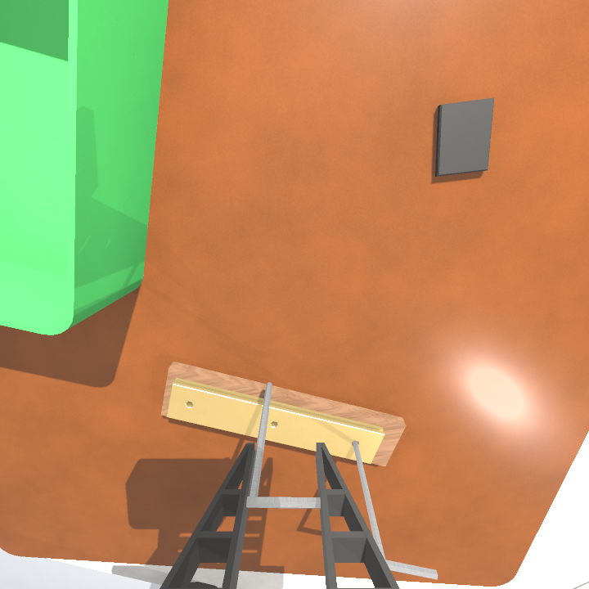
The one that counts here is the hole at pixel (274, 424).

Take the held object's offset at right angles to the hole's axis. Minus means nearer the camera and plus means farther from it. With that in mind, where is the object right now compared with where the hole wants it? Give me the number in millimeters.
-31.0 mm

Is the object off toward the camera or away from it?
toward

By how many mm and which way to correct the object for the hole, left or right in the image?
5.7 mm right
